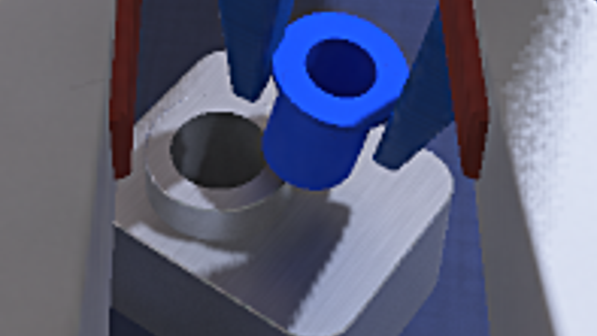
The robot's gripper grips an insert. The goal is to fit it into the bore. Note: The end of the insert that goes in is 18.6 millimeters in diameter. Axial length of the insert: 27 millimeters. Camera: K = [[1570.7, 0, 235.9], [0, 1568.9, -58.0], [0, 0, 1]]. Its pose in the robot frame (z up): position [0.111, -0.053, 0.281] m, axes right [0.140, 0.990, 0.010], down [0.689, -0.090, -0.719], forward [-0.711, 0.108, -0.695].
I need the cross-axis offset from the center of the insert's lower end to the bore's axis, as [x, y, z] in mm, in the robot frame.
[-3.6, -16.9, 0.0]

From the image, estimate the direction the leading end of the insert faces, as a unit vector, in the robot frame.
[-0.11, -0.16, -0.98]

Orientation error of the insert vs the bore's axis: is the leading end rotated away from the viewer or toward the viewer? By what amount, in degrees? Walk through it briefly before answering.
Leading end at (309, 148)
20 mm back along its center line: (332, 89)
If it were straight, that would be at (313, 80)
The difference has a component of 6.7 px toward the viewer
At about 4.15 px/mm, that's 6.7 / 4.15 = 1.6 mm
Its rear end leans asin(1.6 / 20) = 5° that way, so its leading end points away from the viewer
So: Away, 5 deg

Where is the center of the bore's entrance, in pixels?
(219, 149)

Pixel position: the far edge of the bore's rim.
(222, 111)

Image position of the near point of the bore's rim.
(217, 189)

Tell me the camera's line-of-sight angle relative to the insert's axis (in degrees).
36 deg

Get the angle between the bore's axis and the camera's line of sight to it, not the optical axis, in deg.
38 deg

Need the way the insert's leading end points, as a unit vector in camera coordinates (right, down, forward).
[-0.18, 0.64, 0.74]

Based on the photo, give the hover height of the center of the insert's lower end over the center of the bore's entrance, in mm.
1.9 mm

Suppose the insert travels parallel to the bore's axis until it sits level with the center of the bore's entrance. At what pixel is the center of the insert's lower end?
(308, 155)
